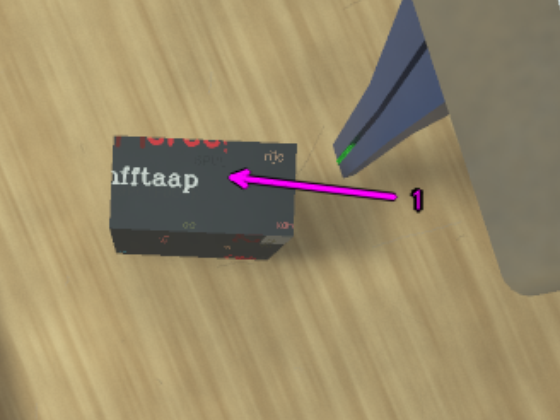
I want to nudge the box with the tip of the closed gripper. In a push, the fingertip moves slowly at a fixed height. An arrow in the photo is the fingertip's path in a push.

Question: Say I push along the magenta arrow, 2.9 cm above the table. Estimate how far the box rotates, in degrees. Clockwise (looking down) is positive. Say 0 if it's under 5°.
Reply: -20
